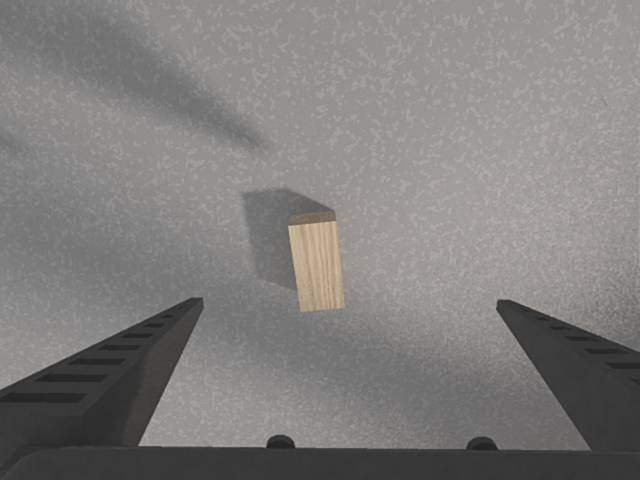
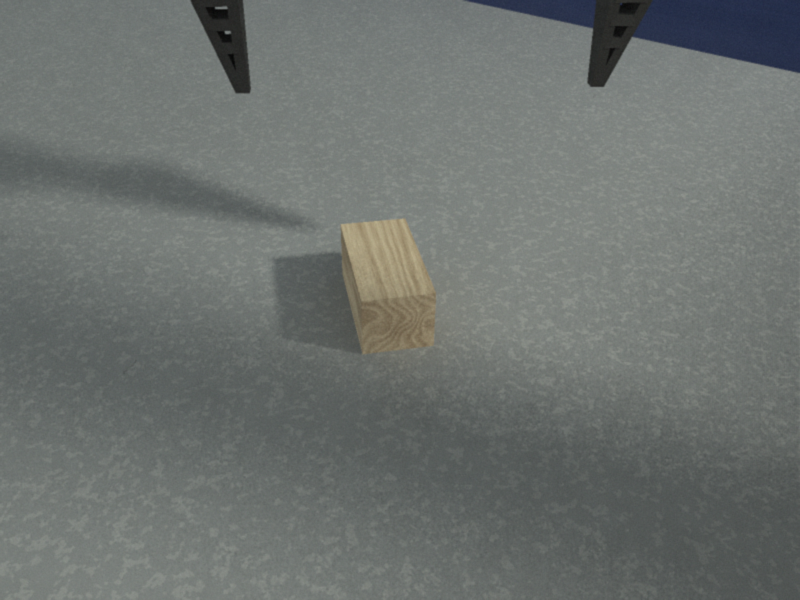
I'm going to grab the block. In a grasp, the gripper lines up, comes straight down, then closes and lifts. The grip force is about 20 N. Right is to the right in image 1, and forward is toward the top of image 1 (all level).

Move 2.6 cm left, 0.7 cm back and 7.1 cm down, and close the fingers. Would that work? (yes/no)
yes

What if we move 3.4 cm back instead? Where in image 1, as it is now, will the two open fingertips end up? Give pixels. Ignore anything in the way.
(212, 377) and (483, 379)

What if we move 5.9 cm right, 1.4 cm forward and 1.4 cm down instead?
(359, 253) and (637, 254)

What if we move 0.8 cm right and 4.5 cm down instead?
(249, 257) and (470, 259)

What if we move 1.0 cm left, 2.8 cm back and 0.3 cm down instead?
(189, 359) and (457, 361)

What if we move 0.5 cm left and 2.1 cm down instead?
(207, 278) and (461, 279)

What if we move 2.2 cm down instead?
(219, 277) and (473, 279)

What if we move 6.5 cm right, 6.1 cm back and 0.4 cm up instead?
(373, 440) and (638, 442)

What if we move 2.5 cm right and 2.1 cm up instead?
(262, 334) and (608, 337)
